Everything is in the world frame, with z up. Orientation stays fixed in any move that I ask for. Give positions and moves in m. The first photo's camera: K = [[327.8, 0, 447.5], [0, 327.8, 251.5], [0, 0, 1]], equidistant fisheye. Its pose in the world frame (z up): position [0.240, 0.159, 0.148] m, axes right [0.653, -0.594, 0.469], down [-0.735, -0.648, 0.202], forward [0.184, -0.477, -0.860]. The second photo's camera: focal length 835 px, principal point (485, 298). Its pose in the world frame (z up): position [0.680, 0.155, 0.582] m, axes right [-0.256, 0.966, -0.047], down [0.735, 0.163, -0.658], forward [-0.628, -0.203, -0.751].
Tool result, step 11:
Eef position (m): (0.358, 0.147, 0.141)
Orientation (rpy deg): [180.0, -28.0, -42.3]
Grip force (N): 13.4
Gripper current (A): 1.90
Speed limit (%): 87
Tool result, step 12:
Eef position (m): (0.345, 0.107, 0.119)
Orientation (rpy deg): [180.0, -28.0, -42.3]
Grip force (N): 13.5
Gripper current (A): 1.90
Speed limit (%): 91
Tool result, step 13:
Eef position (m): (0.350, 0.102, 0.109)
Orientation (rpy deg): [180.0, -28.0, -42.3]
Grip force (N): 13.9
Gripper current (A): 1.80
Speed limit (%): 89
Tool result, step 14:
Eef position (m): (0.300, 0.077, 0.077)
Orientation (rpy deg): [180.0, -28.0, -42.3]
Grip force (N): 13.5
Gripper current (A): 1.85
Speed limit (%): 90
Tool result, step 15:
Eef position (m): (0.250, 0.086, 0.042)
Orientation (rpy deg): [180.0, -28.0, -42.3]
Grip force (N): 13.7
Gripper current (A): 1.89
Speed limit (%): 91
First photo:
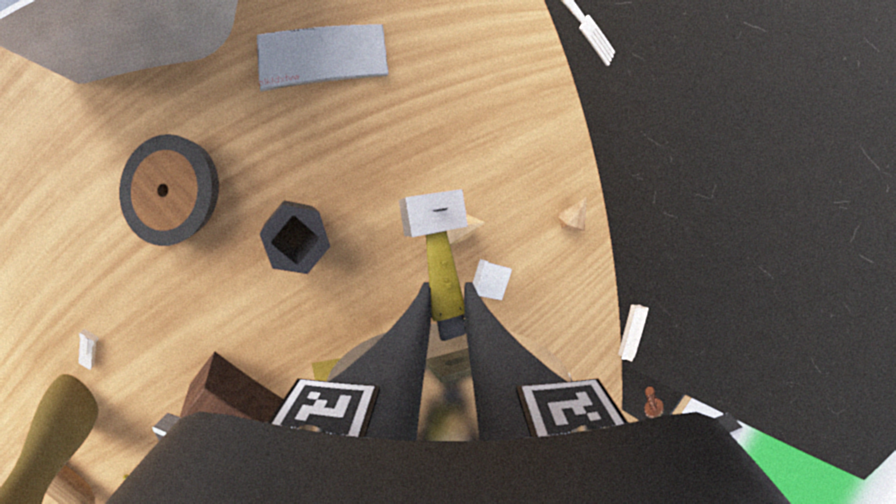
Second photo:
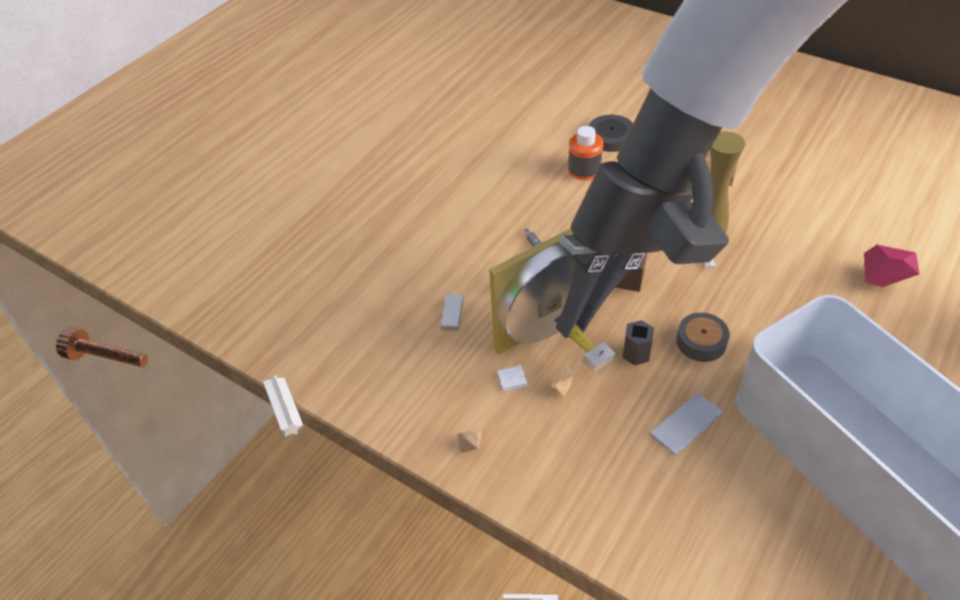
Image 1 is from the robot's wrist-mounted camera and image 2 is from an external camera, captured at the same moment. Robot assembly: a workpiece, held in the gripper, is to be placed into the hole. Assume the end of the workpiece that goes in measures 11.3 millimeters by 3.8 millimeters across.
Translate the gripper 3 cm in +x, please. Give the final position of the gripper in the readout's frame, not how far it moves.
(0.280, 0.086, 0.042)
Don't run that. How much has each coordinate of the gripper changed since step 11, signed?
(-0.108, -0.061, -0.099)
